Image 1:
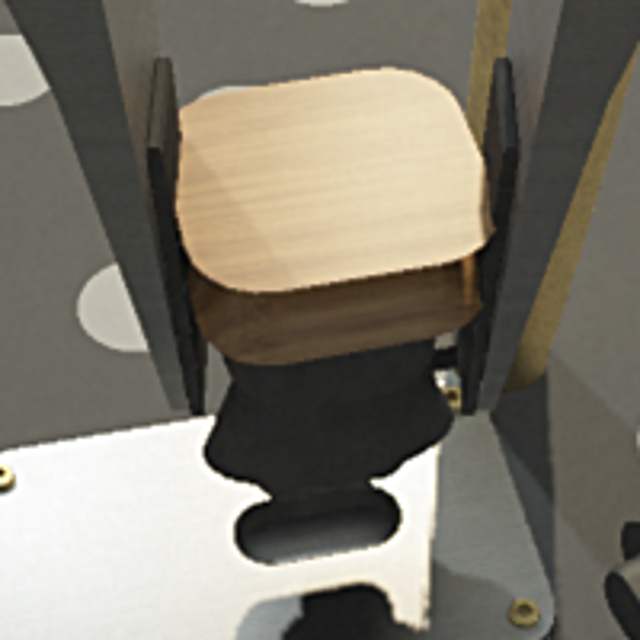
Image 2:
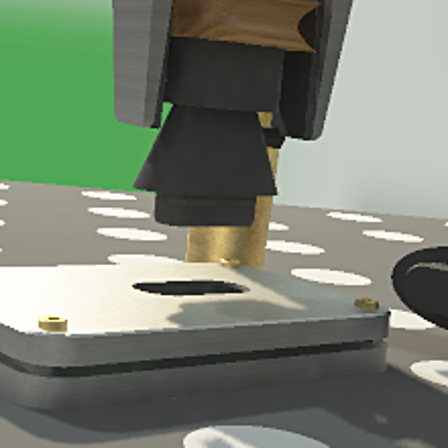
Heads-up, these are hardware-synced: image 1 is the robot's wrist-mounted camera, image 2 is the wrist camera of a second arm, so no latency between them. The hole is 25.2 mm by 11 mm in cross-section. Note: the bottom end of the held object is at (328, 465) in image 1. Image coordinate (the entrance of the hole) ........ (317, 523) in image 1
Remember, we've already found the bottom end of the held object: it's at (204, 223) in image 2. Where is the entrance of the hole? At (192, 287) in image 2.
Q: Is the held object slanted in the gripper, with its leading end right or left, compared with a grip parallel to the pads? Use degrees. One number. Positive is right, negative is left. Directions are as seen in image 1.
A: 0

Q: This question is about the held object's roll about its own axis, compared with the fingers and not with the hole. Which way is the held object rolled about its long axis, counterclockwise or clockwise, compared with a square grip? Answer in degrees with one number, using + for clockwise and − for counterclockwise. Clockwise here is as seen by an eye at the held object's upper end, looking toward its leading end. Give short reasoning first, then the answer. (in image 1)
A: Across its leading end, its midline runs from (253, 479) to (403, 451)
Square in the fingers, that would run from (251, 465) to (406, 465)
So it's rolled about 13° counterclockwise
Answer: -13
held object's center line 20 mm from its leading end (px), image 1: (328, 360)
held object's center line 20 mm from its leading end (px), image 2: (214, 123)
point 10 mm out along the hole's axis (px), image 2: (197, 236)
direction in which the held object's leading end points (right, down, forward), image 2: [-0.10, 0.99, -0.03]
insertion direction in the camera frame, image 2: [-0.10, 0.99, -0.03]
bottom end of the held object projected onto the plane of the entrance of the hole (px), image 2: (198, 286)
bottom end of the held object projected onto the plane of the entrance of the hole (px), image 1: (329, 518)
